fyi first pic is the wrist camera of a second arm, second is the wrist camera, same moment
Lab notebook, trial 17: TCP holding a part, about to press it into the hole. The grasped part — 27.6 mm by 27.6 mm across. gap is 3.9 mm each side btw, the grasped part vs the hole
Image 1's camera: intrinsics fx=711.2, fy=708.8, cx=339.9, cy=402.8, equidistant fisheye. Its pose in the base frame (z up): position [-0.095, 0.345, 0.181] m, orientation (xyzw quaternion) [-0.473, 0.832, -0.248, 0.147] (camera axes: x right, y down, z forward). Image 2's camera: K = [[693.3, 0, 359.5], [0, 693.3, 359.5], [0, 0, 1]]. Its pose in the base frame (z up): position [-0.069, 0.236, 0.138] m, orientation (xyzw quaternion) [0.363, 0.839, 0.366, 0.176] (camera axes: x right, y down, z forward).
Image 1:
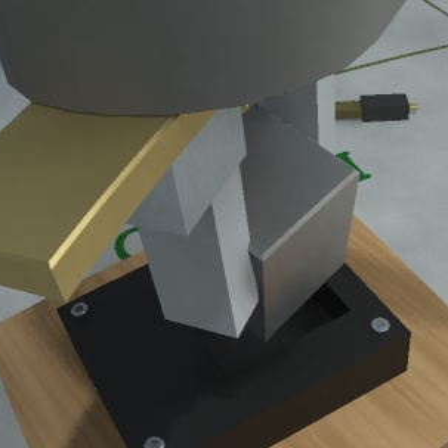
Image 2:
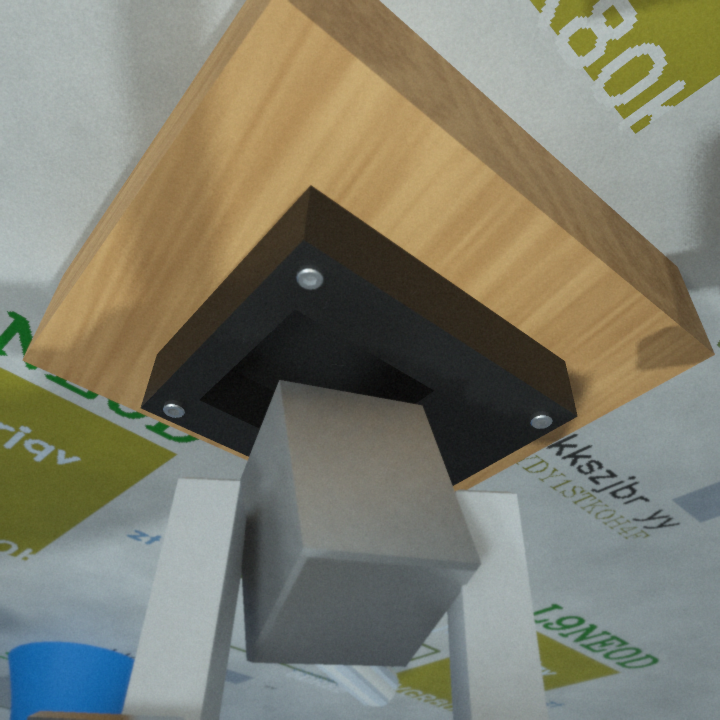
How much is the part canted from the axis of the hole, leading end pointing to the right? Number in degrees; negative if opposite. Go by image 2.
-11

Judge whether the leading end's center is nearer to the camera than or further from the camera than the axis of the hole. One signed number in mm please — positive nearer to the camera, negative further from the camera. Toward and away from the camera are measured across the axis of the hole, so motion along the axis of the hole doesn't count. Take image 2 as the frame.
5.0

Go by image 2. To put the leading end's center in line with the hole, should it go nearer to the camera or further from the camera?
further

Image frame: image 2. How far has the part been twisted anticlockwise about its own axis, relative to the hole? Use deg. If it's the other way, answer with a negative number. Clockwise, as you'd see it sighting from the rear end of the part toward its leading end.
17

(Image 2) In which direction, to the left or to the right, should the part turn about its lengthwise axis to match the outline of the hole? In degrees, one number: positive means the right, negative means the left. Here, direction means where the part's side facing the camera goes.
17

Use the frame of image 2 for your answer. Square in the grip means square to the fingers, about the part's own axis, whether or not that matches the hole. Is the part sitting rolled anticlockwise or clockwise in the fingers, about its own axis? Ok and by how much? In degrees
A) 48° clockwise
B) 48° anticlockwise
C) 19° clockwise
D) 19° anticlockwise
C

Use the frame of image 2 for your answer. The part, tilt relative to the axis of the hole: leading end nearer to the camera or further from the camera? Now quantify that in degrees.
11° further

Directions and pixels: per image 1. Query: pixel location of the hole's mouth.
[255, 297]

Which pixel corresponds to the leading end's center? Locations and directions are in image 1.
[261, 268]

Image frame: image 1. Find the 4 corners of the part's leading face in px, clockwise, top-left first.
[183, 272], [258, 204], [339, 264], [265, 338]

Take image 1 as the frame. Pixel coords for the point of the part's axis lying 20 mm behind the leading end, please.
[260, 220]

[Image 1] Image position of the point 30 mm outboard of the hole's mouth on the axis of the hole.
[242, 209]

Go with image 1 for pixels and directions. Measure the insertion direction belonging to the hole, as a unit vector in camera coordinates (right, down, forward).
[0.01, 0.55, 0.83]

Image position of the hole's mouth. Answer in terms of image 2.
[314, 395]

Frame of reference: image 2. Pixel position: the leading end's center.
[327, 444]

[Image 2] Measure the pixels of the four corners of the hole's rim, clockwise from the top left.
[198, 400], [295, 309], [434, 390], [330, 462]

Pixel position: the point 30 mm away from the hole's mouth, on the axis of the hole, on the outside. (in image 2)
[302, 524]

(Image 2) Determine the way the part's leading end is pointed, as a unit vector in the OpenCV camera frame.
[-0.18, -0.61, 0.77]

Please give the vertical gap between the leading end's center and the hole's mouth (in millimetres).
15.8

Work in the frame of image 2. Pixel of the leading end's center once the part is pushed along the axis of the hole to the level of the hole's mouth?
[331, 381]

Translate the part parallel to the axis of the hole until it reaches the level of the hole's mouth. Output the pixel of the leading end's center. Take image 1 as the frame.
[267, 311]

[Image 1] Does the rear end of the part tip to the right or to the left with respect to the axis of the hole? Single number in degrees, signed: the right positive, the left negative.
3
